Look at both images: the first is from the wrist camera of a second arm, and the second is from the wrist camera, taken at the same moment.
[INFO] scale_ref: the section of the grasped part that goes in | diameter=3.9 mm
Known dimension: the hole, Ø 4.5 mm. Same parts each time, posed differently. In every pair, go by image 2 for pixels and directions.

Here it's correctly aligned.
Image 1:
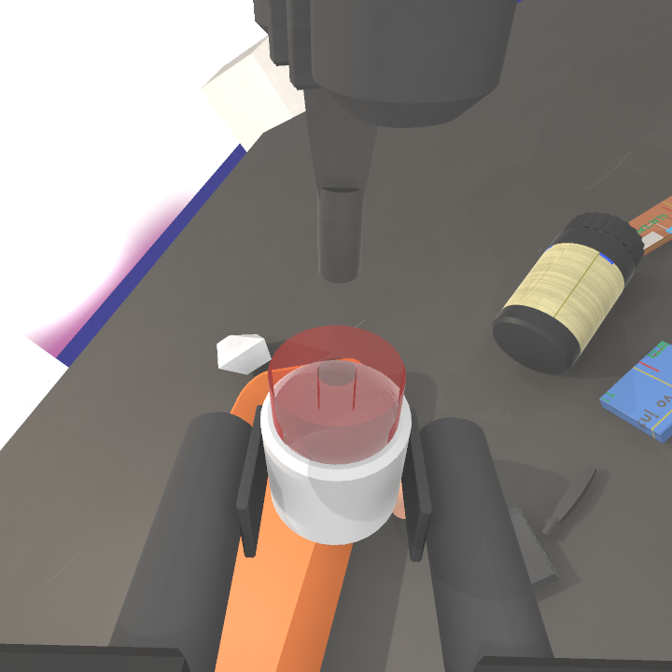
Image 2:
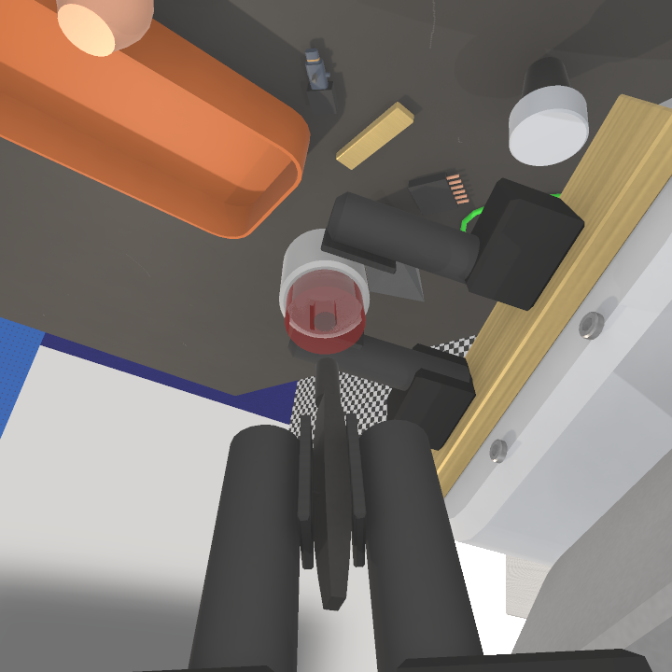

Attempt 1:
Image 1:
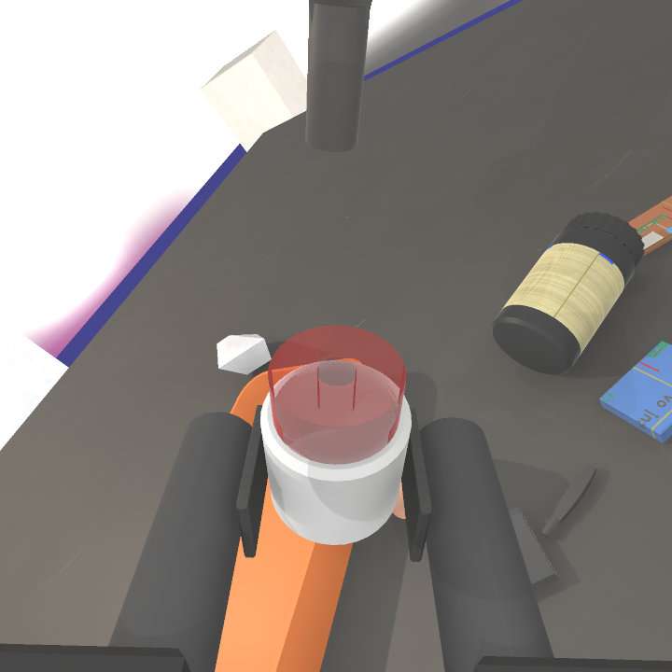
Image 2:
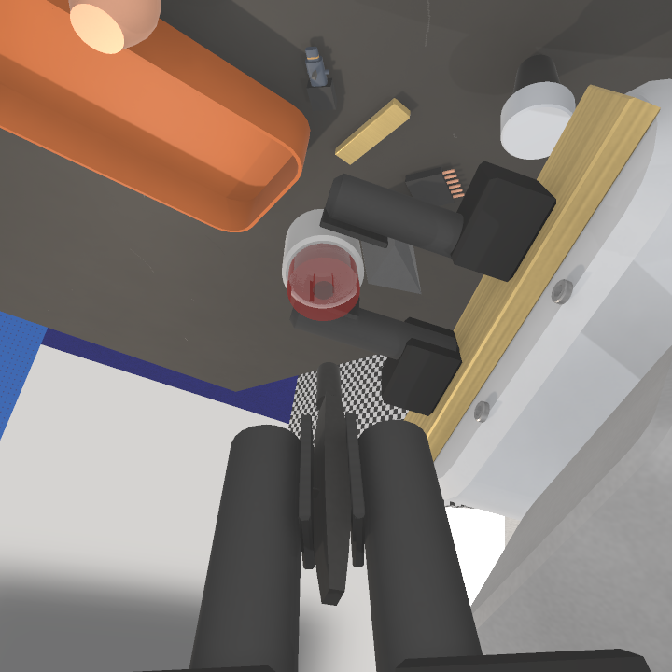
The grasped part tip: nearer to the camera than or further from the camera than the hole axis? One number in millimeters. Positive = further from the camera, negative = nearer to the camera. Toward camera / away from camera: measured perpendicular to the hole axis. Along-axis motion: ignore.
1.0
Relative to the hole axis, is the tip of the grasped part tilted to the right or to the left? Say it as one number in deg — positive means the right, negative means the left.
1
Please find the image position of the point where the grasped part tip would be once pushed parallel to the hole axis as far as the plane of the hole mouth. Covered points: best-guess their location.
(325, 294)
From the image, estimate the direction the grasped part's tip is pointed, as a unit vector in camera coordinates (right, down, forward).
[-0.02, -0.52, 0.85]
